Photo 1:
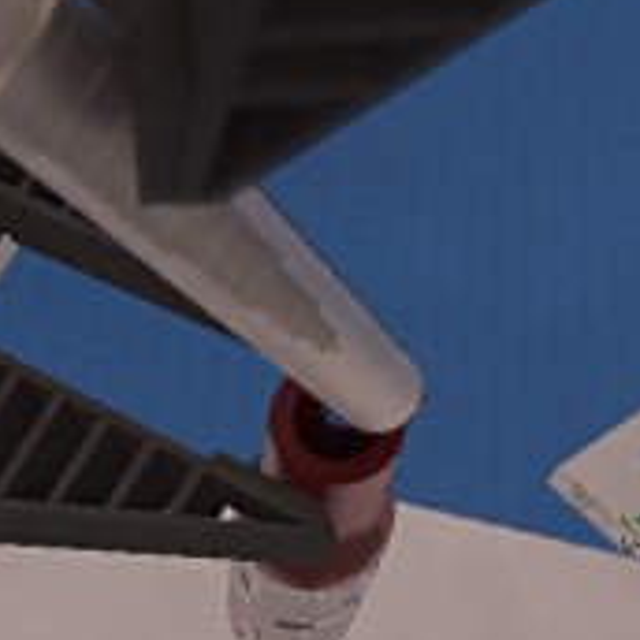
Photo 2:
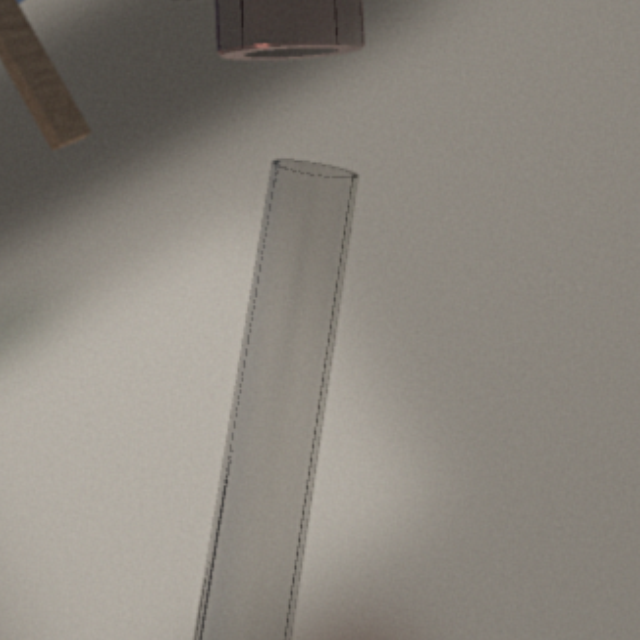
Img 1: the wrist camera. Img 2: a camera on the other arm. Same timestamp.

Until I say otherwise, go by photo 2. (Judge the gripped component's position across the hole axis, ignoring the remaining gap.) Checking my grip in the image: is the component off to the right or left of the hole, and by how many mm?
Right, 1.9 mm
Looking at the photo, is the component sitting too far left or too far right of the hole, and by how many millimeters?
Too far right, 1.9 mm
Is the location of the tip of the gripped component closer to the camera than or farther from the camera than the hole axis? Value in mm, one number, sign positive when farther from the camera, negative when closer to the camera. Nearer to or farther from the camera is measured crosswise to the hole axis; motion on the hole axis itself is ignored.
3.0
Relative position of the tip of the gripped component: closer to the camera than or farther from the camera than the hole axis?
Farther
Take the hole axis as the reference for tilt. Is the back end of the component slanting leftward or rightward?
It slants leftward.
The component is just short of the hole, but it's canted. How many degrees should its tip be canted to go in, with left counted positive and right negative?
+12°
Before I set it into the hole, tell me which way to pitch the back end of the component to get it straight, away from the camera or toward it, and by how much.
Away from the camera by 10°
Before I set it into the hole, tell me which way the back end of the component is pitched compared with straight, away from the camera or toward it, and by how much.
Toward the camera by 10°
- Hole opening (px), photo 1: (336, 420)
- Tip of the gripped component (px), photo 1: (377, 389)
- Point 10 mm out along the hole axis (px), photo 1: (342, 397)
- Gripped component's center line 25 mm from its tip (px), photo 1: (335, 349)
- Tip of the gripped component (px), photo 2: (315, 169)
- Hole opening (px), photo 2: (290, 52)
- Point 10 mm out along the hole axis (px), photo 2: (295, 146)
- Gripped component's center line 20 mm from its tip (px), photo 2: (285, 357)
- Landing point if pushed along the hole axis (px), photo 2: (308, 54)
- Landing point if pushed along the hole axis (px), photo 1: (368, 418)
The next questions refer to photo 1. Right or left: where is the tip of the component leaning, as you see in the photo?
right
